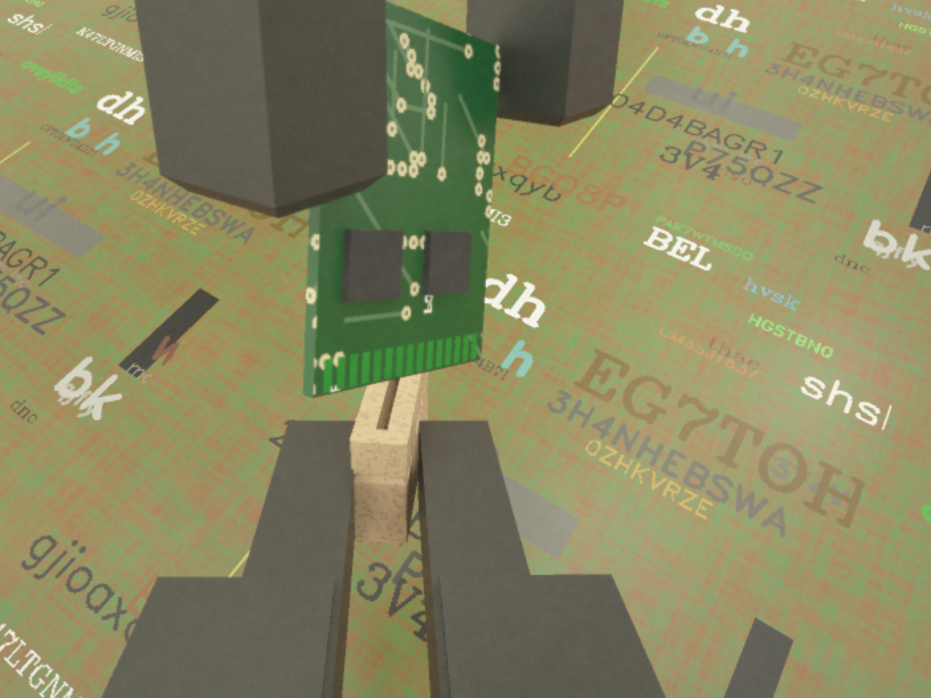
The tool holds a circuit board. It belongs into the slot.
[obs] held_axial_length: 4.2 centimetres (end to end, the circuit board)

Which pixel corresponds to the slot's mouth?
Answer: [393, 382]
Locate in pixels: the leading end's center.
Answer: [404, 375]
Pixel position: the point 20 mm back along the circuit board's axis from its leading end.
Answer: [412, 211]
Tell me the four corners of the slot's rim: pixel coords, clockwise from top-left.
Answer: [399, 343], [408, 343], [387, 430], [375, 429]
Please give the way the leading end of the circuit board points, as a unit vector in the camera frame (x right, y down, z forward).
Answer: [-0.05, 0.99, 0.12]
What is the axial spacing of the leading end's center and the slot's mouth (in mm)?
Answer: 30
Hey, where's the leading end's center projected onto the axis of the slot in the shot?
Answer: [392, 241]
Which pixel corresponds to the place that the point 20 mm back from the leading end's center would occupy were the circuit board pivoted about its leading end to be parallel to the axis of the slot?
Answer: [403, 219]
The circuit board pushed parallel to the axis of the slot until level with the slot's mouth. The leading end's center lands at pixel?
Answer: [404, 559]
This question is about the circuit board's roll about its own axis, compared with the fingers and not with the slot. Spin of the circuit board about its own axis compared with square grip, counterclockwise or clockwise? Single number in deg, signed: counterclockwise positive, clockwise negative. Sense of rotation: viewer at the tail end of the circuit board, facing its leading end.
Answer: 1
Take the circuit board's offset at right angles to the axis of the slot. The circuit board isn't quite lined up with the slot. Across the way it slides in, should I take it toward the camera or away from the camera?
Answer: away
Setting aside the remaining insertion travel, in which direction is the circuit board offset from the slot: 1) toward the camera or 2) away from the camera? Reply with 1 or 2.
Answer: 1
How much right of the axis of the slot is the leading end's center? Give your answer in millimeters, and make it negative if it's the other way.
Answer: 2
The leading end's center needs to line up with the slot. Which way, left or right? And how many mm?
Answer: 2 mm left
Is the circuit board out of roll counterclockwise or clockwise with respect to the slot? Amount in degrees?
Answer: 32 degrees clockwise
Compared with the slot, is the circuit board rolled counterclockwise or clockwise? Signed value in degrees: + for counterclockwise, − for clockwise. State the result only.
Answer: -32
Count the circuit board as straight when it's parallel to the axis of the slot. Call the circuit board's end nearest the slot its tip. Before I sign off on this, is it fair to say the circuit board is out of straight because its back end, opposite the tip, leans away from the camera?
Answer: Yes
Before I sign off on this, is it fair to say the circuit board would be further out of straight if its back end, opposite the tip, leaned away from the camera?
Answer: Yes
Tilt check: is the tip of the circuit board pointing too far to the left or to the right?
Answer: left
